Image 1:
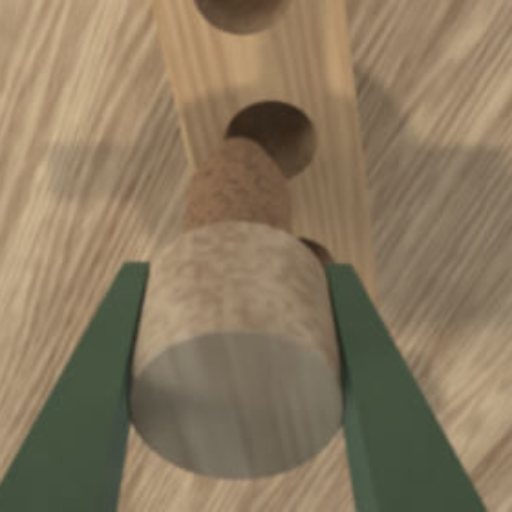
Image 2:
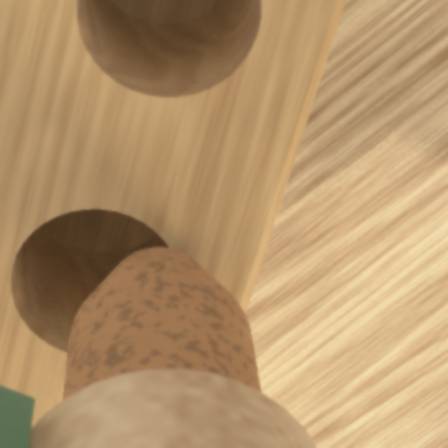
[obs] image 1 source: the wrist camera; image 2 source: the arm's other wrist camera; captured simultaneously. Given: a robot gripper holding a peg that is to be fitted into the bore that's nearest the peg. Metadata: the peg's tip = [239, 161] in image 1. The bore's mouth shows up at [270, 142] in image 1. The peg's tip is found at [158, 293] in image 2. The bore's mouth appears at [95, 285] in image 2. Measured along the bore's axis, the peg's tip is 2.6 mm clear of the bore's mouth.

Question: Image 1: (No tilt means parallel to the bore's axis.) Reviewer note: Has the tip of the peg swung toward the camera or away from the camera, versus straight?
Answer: The tip has swung 2.2° toward the camera.
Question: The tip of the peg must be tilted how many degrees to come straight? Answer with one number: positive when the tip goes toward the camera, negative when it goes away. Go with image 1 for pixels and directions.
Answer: -2.2°
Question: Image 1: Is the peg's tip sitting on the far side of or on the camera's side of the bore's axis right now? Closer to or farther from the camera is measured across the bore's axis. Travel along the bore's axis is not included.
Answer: far side
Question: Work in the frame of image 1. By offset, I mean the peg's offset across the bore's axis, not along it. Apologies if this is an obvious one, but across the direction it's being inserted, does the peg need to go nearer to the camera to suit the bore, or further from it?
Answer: nearer
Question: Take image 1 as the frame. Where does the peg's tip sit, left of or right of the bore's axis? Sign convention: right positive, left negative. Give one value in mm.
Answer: -8
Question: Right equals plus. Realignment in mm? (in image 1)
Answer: 8 mm
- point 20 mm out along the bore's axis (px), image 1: [274, 189]
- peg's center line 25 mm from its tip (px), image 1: [238, 229]
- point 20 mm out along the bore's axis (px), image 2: [86, 373]
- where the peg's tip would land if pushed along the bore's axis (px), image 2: [158, 283]
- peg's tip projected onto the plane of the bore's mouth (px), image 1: [239, 156]
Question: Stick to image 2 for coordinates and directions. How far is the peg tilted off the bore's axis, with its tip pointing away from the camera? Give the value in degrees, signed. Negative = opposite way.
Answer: 1.9
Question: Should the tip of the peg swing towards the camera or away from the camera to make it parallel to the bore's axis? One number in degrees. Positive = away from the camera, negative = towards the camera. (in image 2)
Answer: -1.9
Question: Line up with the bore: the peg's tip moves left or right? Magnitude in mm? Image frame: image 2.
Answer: 8 mm left
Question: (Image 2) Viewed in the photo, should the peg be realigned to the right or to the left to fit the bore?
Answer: Left
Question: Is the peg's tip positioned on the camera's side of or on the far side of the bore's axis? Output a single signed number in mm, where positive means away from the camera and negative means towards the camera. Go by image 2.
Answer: -1
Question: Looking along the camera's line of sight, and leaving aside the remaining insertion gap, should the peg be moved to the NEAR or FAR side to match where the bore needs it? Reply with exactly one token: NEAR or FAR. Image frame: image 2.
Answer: FAR
